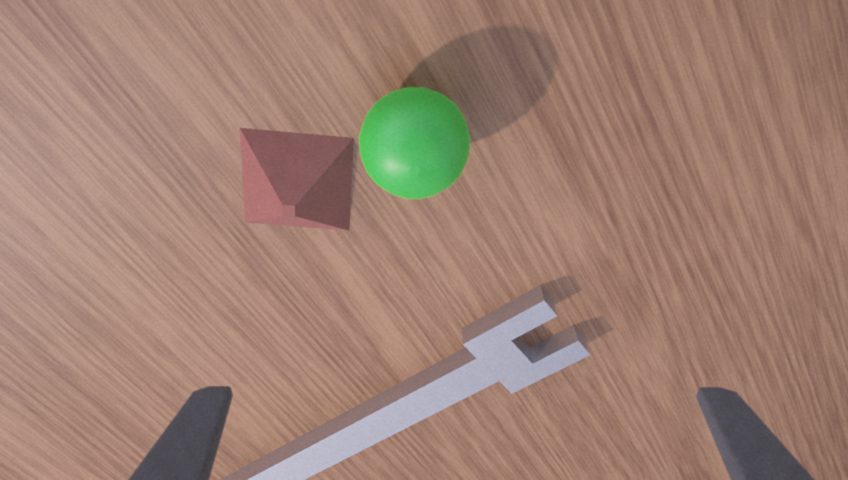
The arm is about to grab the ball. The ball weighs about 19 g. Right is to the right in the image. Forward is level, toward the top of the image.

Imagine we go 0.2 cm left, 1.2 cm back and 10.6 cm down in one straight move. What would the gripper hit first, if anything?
Nothing
